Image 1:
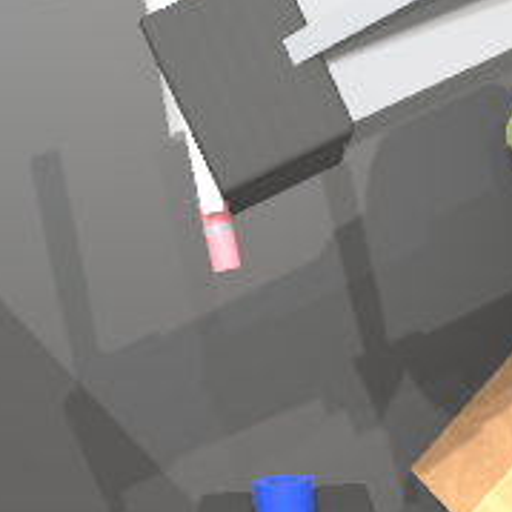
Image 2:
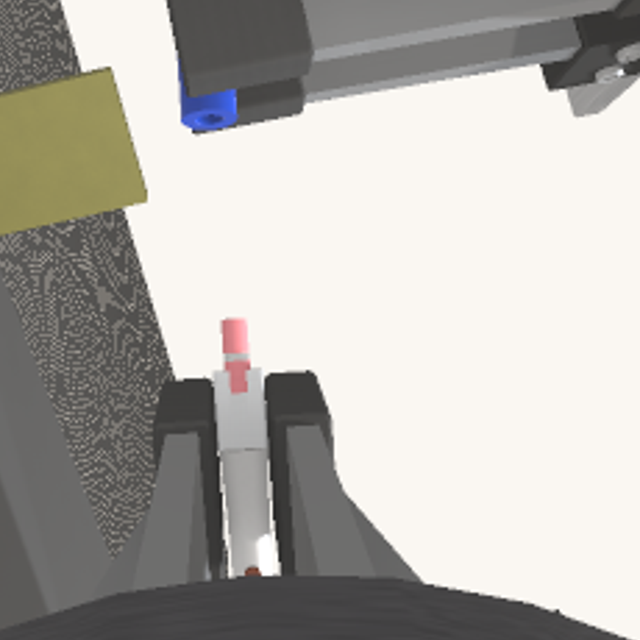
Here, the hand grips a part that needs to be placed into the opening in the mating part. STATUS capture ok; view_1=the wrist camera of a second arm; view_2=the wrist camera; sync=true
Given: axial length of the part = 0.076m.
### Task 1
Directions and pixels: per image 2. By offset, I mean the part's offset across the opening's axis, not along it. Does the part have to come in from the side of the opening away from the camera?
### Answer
Yes
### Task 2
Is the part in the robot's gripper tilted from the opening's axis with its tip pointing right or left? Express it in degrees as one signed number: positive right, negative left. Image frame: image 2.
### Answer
0
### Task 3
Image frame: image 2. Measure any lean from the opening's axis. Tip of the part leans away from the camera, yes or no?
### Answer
No
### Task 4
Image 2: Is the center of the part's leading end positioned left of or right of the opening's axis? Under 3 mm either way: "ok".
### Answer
ok
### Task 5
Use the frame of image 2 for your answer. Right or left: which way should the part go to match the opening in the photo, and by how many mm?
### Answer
Left, 1 mm
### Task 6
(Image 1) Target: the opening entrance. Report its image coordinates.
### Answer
x=282, y=480
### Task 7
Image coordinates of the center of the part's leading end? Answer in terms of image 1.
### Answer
x=227, y=270
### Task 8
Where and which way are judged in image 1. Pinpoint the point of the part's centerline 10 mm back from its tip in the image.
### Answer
x=210, y=193
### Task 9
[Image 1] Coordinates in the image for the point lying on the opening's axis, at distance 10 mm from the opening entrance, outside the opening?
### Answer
x=276, y=405
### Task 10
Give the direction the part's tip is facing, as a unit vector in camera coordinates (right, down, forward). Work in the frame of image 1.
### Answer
[0.22, 0.97, 0.06]
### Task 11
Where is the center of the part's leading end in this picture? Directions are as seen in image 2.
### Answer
x=233, y=318
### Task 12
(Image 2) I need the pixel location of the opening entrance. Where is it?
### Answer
x=209, y=120
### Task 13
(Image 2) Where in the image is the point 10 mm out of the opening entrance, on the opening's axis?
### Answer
x=214, y=187
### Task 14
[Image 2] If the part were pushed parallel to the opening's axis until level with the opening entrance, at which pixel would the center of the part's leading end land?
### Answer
x=219, y=131
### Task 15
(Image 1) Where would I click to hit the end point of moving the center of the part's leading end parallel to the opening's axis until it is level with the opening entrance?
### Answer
x=244, y=484
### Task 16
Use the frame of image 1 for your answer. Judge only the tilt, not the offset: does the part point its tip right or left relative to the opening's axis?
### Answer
right
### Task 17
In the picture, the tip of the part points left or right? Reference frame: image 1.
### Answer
right
